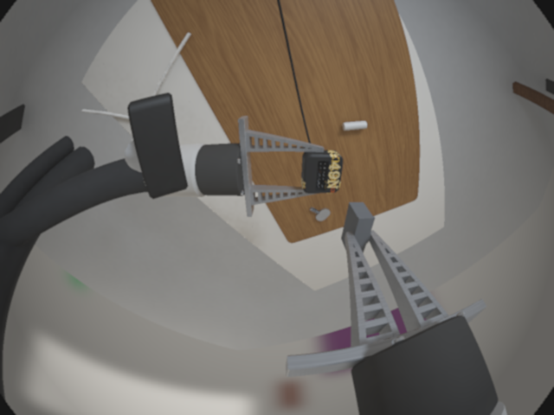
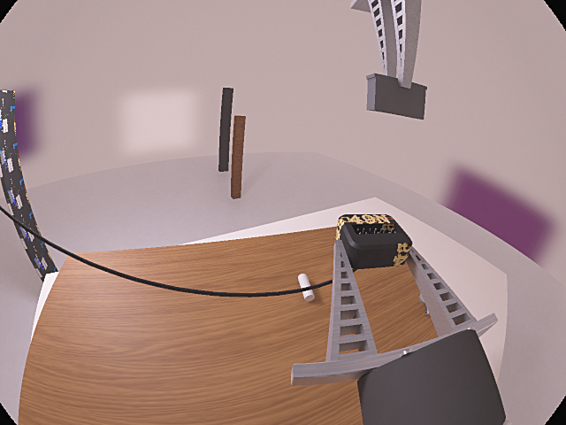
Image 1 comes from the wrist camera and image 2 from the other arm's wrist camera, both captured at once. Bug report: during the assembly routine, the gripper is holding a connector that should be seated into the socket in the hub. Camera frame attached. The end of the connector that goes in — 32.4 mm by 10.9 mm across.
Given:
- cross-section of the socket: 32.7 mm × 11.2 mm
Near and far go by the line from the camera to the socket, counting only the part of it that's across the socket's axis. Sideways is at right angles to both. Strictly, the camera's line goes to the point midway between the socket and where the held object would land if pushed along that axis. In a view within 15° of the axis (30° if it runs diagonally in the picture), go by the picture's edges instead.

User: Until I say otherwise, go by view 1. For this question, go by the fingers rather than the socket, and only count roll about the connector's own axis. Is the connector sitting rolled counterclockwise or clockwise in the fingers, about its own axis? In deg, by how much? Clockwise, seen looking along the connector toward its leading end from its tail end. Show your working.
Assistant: Across its leading end, its midline runs from (344, 221) to (358, 220)
Square in the fingers, that would run from (344, 221) to (358, 220)
So it's rolled about 0°
Answer: 0°

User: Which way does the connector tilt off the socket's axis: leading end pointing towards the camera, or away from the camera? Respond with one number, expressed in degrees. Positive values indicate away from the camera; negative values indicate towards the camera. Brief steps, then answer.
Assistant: Leading end at (351, 220)
10 mm back along its center line: (356, 229)
If it were straight, that would be at (356, 229)
The difference has a component of 0.0 px towards the camera
At about 0.99 px/mm, that's 0.0 / 0.99 = 0.0 mm
Its tail end leans asin(0.0 / 10) = 0° that way
Answer: 0

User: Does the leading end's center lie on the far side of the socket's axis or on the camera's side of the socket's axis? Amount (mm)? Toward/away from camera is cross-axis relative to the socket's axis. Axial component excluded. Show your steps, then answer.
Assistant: View 1: leading end at (351, 220), socket at (322, 176)
View 2: leading end at (395, 114), socket at (377, 228)
Let g be the gap along the axis, d the offset away from view 1's camera, and s the offset to the right in view 1
s ≈ 3.8 mm
In view 1 it looks 38.6 mm out along the axis: 0.48 g + 0.88 d - 0.02 s = 38.6
In view 2 it looks 64.0 mm out along the axis: 0.88 g + 0.43 d + 0.22 s = 64.0
Solving: g = 68.6 mm, d = 6.5 mm
Answer: Far side, 6.5 mm

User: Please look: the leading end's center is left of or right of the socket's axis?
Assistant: Right
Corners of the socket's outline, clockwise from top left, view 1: (318, 160), (329, 161), (325, 190), (315, 191)
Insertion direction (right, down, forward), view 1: [-0.04, -0.55, 0.83]
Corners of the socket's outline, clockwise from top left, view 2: (351, 224), (395, 223), (402, 232), (356, 234)
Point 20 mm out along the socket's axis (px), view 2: (384, 199)
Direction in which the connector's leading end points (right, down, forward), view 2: [0.00, 0.89, 0.46]
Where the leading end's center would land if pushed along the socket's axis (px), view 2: (378, 223)
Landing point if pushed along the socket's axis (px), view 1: (328, 179)
